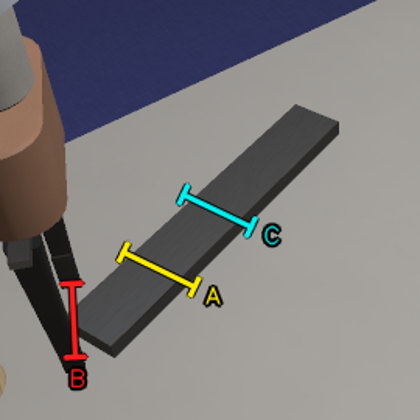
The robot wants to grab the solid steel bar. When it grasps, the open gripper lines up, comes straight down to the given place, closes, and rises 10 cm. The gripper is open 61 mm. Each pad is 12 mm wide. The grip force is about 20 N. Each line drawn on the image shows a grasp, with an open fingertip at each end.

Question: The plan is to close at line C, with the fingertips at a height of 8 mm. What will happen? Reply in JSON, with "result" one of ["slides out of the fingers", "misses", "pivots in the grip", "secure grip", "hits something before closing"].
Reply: {"result": "secure grip"}
